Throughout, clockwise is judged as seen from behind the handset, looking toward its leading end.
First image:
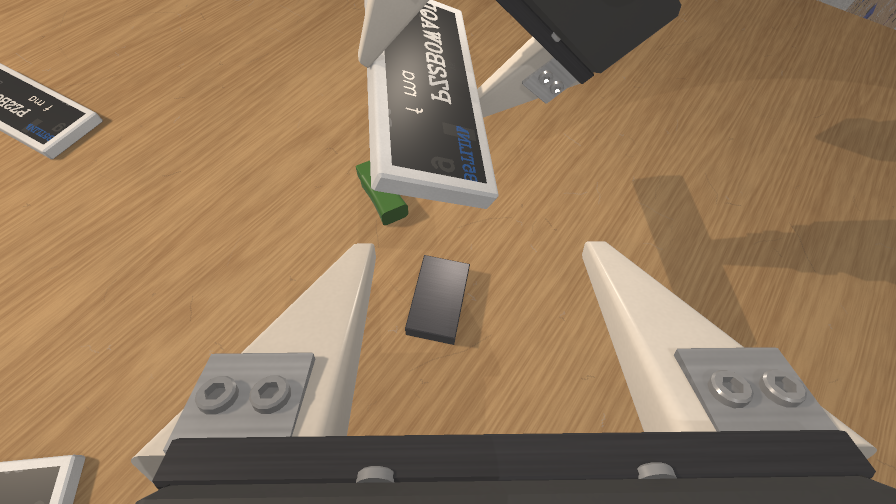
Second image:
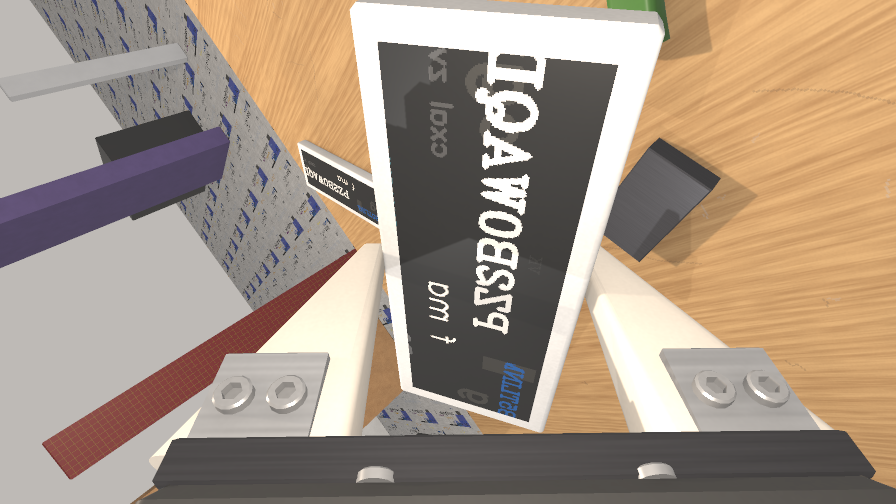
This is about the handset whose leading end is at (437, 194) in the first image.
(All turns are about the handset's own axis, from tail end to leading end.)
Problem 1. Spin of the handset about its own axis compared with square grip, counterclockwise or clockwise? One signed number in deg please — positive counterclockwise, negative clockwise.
-19
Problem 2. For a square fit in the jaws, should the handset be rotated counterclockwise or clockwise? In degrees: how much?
19° counterclockwise
